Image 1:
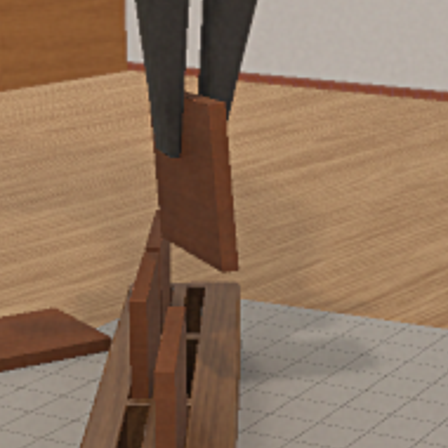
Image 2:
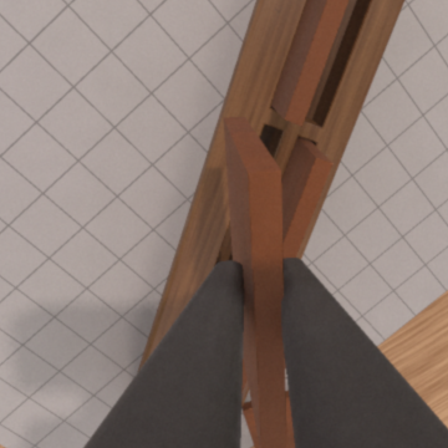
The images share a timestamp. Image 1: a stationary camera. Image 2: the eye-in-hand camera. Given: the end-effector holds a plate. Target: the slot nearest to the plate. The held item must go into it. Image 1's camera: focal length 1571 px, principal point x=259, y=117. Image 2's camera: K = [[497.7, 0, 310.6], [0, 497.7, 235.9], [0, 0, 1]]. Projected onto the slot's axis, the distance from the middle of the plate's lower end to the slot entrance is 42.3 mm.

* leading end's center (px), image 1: x=198, y=253
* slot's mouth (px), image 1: x=184, y=366
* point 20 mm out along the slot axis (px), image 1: x=183, y=311
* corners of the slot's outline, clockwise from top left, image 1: x=178, y=338, x=198, y=338, x=190, y=398, x=168, y=398
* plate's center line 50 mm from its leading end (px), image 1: x=185, y=108
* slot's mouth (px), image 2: x=244, y=210
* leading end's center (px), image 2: x=240, y=227
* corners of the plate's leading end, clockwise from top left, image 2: x=223, y=117, x=244, y=116, x=254, y=319, x=236, y=322
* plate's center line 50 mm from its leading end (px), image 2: x=266, y=318
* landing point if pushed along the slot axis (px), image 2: x=235, y=189
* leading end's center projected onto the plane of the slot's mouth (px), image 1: x=200, y=372

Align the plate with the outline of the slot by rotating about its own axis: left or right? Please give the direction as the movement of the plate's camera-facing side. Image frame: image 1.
left

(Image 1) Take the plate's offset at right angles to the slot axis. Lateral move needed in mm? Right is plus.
-5.5 mm

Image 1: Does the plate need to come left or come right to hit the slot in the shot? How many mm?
Left, 5.5 mm

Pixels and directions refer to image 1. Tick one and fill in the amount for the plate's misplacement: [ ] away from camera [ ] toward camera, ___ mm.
Toward camera, 6.8 mm

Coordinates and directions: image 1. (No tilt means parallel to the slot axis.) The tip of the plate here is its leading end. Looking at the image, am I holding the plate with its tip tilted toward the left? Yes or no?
No

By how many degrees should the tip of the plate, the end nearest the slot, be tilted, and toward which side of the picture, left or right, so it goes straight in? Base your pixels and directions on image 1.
4° to the left
